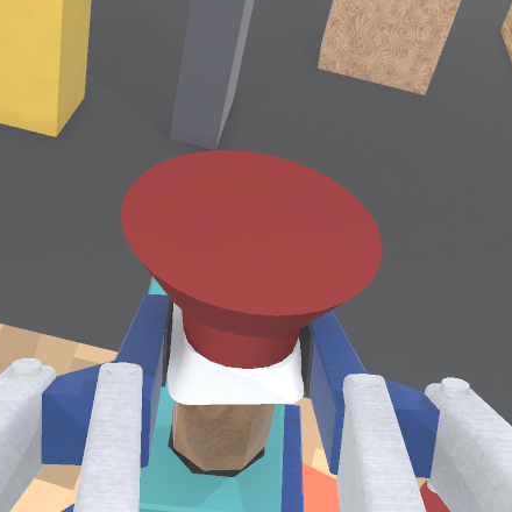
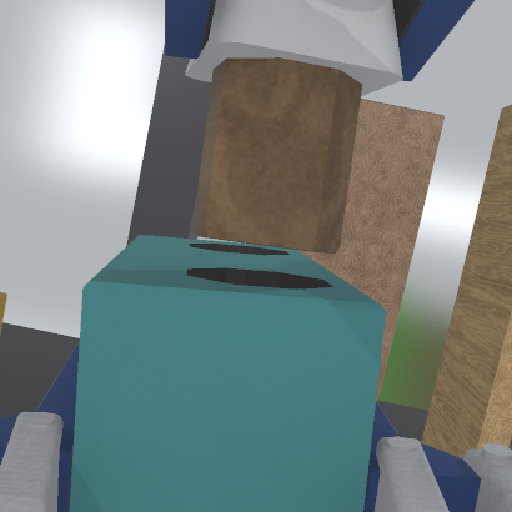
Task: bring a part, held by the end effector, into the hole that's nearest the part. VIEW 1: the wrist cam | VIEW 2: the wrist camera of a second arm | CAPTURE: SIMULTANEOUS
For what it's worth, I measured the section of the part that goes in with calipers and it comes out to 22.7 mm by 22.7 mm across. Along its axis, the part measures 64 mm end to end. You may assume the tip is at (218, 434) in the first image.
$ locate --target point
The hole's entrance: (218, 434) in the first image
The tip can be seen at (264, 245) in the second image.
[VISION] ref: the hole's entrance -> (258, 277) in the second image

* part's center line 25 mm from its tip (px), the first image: (230, 361)
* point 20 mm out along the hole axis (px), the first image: (222, 382)
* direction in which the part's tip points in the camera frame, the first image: [-0.14, 0.82, 0.56]
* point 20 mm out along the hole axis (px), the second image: (268, 159)
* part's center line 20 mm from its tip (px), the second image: (280, 123)
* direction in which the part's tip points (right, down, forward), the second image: [-0.13, 0.99, 0.06]
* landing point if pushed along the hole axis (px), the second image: (261, 280)
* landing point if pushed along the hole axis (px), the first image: (216, 448)

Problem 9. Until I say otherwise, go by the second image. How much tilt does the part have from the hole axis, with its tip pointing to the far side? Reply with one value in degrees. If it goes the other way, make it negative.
-4.5

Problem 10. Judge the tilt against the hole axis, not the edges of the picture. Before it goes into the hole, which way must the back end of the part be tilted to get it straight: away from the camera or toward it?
The back end must be tilted 4.5° toward the camera.

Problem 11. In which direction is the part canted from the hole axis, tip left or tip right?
left

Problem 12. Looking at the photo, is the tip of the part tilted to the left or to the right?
To the left.

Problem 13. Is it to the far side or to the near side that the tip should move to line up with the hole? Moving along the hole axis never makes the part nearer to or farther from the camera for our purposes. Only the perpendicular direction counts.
far side

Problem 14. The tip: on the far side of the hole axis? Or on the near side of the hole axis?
near side

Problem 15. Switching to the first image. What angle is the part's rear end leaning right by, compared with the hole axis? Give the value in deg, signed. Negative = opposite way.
2.9

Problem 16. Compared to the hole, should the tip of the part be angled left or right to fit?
Right.
